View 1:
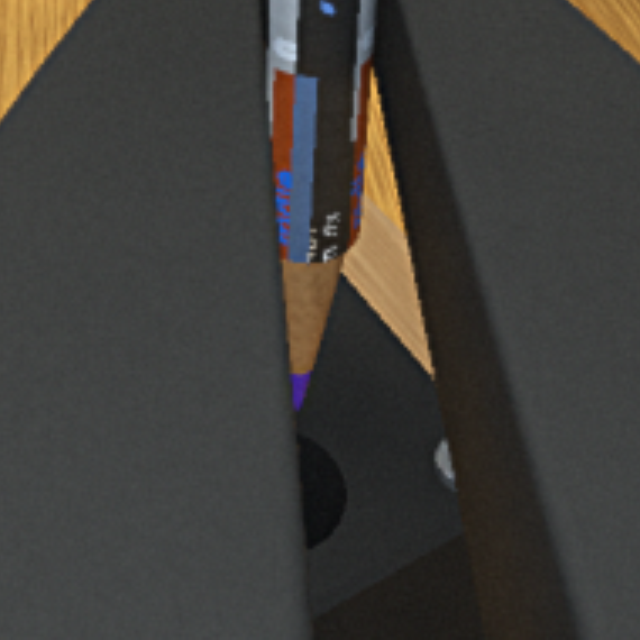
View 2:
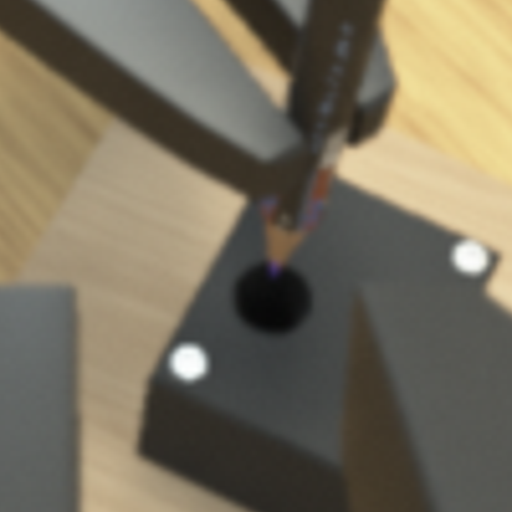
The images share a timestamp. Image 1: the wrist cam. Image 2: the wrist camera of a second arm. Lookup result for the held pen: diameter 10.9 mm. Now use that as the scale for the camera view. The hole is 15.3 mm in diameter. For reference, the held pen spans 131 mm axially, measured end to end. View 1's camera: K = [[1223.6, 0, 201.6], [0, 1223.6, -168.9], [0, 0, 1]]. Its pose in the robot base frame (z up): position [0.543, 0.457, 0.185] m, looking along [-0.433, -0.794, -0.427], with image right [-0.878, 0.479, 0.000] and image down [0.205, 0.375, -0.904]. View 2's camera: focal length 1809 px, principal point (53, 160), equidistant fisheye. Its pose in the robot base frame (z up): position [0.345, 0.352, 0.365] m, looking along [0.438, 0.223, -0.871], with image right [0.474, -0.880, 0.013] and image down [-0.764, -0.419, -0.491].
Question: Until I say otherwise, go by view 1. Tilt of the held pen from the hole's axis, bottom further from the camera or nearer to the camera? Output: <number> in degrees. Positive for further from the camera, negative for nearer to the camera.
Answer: 0

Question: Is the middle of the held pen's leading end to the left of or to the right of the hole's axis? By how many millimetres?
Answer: 2 mm right

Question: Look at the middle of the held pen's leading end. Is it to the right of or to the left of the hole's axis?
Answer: Right
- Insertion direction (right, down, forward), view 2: [-0.01, 0.49, 0.87]
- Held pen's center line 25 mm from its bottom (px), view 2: (292, 205)
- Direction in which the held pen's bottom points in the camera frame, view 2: [-0.01, 0.49, 0.87]
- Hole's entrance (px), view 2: (272, 298)
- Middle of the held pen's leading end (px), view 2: (274, 270)
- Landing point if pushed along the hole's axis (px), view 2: (265, 302)
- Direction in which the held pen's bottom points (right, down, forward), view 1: [0.00, 0.90, 0.43]
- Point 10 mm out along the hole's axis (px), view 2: (278, 275)
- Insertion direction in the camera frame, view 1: [0.00, 0.90, 0.43]
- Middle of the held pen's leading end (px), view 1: (296, 404)
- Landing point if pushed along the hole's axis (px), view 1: (292, 489)
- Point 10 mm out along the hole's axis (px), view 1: (280, 427)
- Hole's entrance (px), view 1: (277, 489)
